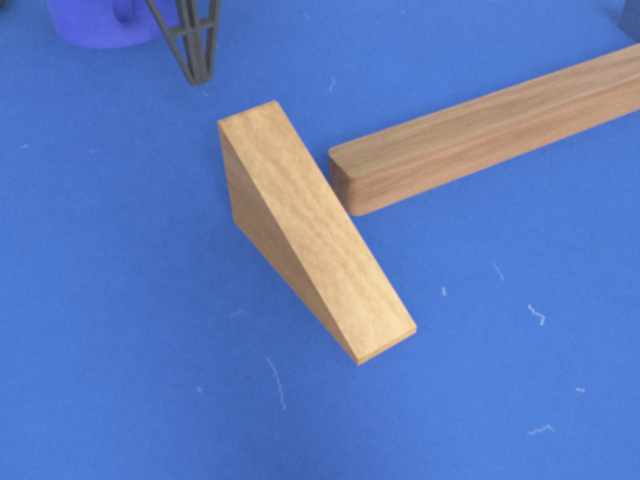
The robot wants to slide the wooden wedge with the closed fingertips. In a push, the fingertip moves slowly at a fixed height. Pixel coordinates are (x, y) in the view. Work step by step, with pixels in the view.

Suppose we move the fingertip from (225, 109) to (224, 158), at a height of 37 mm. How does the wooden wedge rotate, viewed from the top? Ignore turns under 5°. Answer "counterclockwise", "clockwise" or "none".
Center of mass: (295, 220)
Looking along the push, its line passes 23 mm right of the center of mass.
Pushing on the right turns it counterclockwise.
Answer: counterclockwise
